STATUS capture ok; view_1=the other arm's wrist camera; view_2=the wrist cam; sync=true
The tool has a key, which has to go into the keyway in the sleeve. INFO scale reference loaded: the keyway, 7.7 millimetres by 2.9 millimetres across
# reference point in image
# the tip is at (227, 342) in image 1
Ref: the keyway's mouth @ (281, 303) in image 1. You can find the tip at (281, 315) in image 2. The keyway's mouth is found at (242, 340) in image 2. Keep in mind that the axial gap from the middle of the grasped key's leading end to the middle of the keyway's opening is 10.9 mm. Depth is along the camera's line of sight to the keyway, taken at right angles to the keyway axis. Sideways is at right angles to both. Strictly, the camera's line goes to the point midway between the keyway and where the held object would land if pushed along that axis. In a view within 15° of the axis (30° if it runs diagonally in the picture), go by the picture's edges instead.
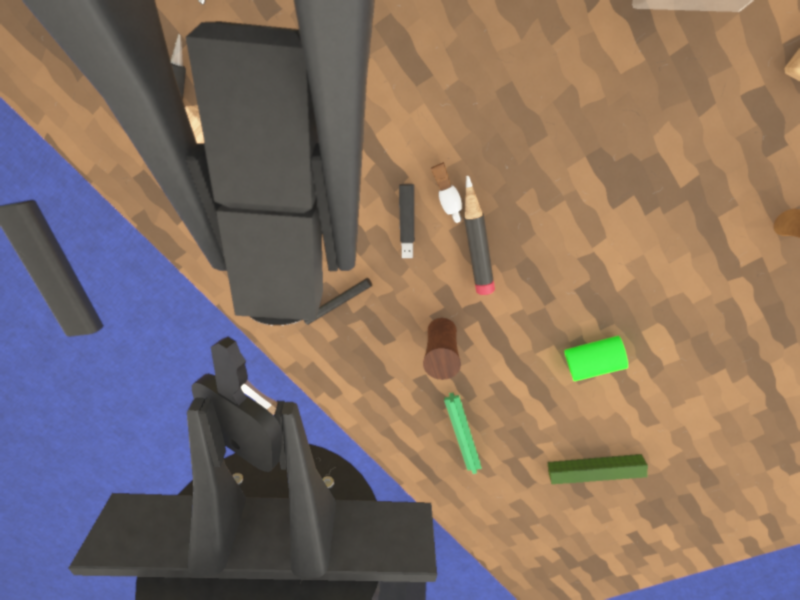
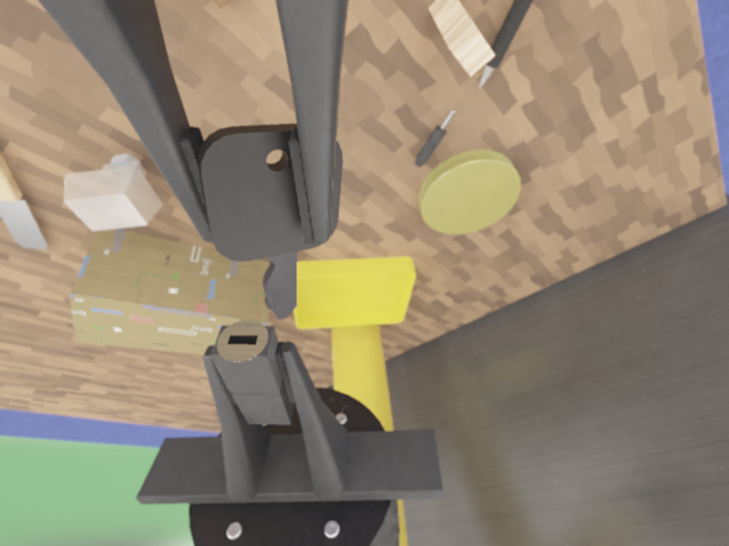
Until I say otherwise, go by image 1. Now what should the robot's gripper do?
Tilt the key's rear end 3 deg to the right and 9 deg toward the viewer, pivoting on its tip. Turn it 28 deg clockwise, as seen from its rear end. Move the key 0.011 m to the right and 0.004 m toward the viewer. Then slide it straight in.

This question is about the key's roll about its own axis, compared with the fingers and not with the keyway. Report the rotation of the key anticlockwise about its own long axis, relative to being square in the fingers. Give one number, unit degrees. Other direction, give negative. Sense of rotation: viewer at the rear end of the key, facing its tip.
29
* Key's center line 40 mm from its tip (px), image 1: (239, 438)
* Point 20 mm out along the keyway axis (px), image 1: (288, 377)
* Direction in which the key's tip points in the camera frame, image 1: [0.20, -0.72, -0.66]
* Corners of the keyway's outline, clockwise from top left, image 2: (230, 335), (258, 335), (255, 344), (227, 344)
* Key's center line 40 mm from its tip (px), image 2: (274, 158)
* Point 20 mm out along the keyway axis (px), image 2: (222, 290)
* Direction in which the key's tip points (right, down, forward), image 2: [-0.11, 0.78, 0.62]
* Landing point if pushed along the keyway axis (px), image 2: (287, 339)
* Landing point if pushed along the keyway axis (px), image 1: (218, 299)
